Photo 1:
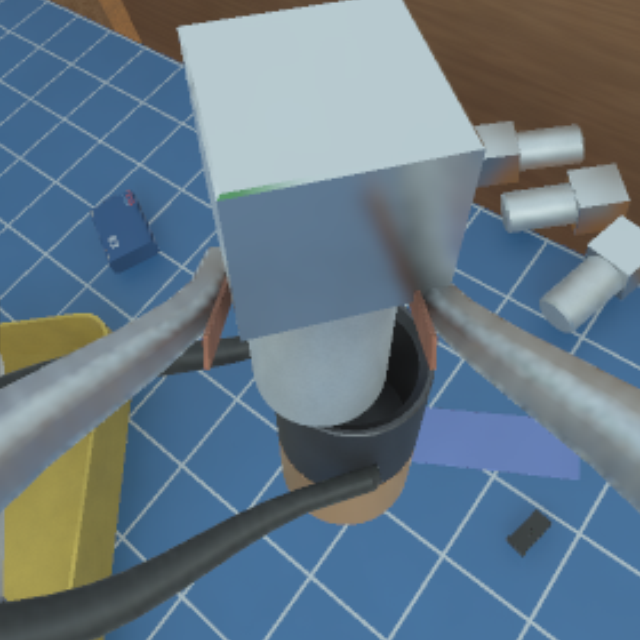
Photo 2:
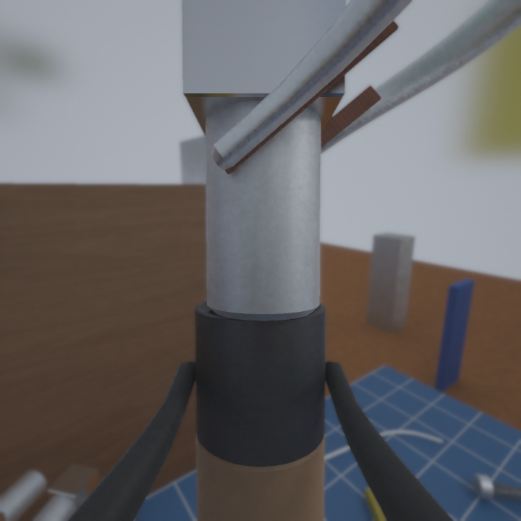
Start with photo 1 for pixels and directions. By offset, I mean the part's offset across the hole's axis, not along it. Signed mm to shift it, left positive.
-7 mm
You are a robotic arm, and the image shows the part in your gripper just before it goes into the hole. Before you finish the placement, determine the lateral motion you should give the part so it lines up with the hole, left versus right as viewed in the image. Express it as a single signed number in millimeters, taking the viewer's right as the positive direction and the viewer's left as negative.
+7 mm
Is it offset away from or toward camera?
Toward
